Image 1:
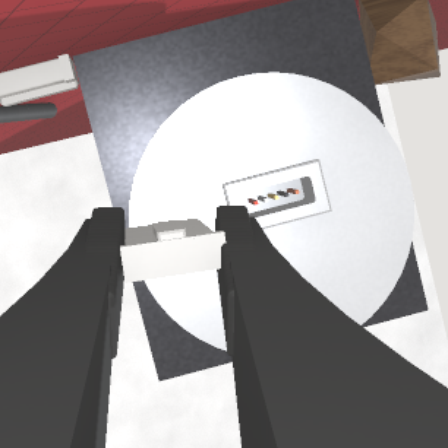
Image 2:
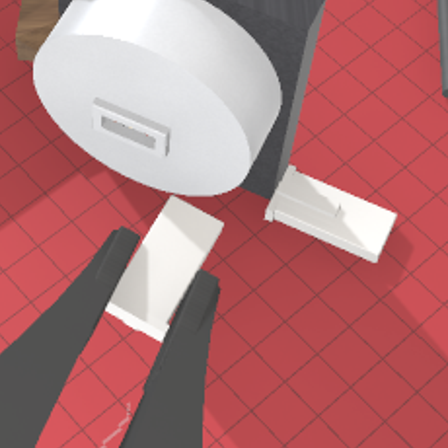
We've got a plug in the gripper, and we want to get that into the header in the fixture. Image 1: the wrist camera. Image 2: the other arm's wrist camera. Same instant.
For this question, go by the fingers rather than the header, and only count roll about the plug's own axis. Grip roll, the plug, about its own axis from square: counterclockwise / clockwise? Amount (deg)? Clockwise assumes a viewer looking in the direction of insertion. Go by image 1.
Counterclockwise, 7°

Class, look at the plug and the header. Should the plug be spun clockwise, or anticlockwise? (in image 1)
anticlockwise

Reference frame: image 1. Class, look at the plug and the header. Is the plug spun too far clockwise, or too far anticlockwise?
clockwise

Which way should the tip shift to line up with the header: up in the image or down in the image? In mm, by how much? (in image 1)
Up, 6 mm

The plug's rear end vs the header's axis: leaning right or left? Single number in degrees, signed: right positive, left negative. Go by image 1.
+2

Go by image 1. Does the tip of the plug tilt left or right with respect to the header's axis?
Left

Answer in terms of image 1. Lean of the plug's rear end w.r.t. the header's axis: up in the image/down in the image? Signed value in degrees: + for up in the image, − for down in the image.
-1
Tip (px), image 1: (162, 235)
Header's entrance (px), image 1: (278, 197)
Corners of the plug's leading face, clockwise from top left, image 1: (122, 228), (198, 217), (201, 243), (126, 254)
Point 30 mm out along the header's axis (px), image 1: (308, 207)
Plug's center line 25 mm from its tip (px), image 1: (172, 253)
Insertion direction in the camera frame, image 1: [-0.05, -0.07, 1.00]
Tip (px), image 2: (196, 212)
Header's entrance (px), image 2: (128, 132)
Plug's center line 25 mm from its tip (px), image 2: (142, 304)
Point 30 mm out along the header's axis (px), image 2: (65, 237)
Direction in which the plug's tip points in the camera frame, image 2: [0.48, -0.72, 0.51]
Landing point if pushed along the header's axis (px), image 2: (219, 170)
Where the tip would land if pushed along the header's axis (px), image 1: (161, 230)
